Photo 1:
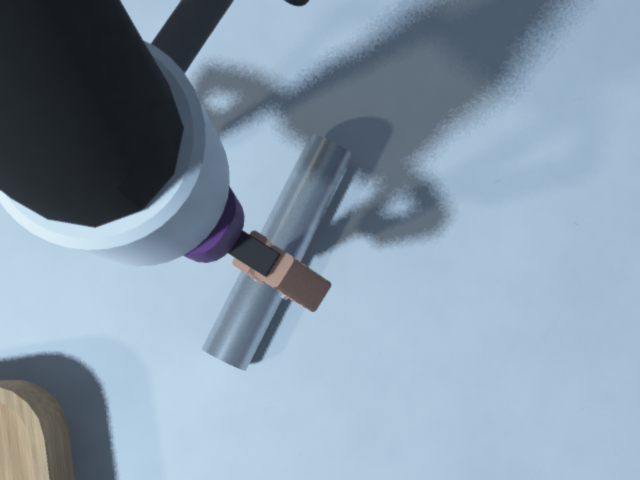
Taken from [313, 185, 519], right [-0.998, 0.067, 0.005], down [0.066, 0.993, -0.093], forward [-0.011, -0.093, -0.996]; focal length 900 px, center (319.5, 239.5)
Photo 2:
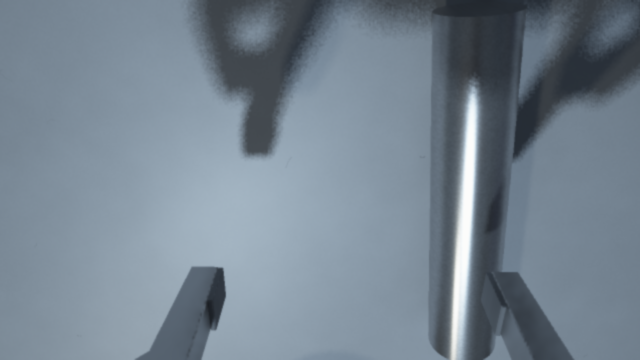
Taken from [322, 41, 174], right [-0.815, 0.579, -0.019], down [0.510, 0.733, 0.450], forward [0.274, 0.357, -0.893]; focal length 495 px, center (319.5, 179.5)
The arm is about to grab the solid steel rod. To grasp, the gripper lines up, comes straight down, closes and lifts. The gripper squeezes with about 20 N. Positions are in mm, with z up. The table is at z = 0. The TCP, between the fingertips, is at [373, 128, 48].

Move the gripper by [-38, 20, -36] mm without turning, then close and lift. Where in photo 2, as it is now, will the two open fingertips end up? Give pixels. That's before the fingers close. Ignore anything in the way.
[354, 209] and [572, 212]

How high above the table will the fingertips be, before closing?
11 mm

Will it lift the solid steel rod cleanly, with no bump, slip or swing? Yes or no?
Yes
